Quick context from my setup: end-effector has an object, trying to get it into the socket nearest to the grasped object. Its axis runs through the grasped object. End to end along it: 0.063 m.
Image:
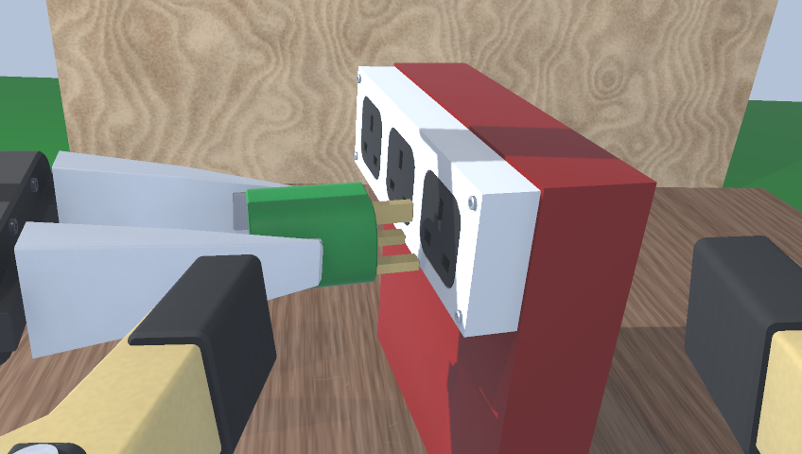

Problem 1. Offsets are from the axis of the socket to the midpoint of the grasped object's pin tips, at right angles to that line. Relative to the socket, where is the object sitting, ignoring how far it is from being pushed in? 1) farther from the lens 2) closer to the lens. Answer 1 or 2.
1

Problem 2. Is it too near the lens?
No

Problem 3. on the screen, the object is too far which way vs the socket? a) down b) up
b

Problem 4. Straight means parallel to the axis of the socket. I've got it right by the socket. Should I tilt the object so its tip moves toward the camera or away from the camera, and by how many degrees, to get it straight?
Tip away from the camera, 3°
